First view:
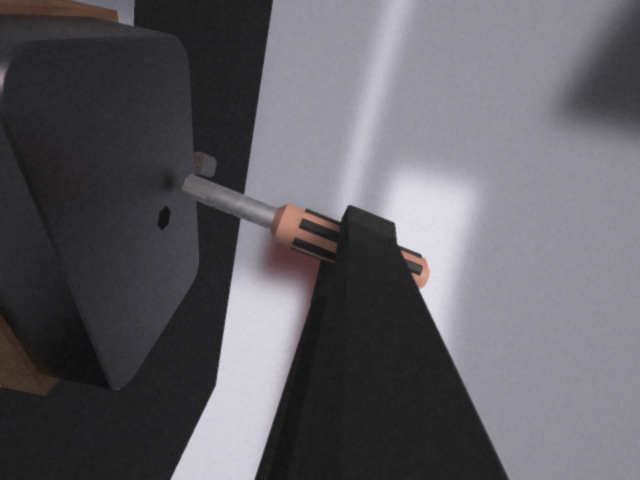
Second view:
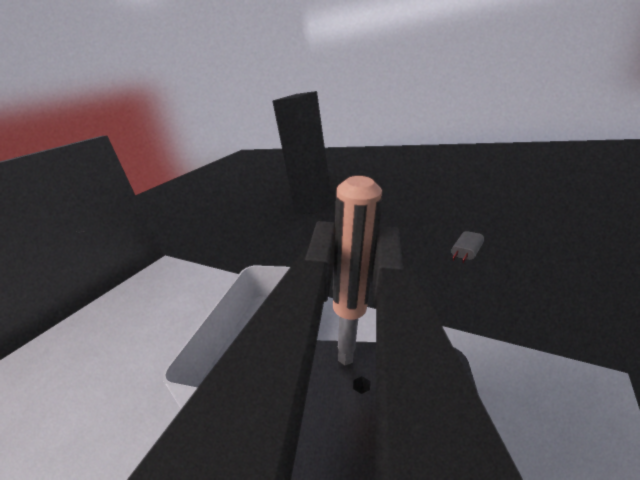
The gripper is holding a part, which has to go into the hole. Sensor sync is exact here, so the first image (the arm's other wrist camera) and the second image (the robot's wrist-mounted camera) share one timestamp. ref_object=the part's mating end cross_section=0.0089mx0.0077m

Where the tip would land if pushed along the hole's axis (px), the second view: (346, 362)
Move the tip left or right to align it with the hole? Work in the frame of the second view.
Right
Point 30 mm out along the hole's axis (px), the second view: (356, 342)
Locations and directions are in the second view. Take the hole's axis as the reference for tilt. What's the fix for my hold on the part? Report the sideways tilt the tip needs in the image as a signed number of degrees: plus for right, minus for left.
8°
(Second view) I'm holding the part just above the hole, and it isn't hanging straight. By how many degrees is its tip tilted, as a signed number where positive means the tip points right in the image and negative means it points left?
-8°
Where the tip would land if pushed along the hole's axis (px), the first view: (178, 182)
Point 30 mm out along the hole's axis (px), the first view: (244, 235)
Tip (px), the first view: (186, 184)
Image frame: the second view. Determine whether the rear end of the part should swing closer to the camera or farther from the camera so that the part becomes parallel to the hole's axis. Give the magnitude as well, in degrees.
5 degrees farther
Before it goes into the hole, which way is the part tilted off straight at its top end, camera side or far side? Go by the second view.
Camera side
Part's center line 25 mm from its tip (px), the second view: (348, 326)
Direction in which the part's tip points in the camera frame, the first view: [-0.93, -0.37, -0.05]
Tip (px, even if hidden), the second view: (345, 358)
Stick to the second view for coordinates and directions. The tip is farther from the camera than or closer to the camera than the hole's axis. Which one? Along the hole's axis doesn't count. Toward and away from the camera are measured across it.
Farther
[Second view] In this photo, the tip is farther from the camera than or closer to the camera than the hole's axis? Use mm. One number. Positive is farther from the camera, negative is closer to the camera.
13.9
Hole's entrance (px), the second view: (361, 384)
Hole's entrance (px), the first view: (164, 218)
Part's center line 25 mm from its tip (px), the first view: (247, 208)
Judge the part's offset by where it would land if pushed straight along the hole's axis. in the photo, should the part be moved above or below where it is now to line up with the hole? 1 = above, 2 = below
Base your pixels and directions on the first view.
2
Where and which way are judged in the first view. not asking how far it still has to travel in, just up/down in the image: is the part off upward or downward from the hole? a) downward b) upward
b
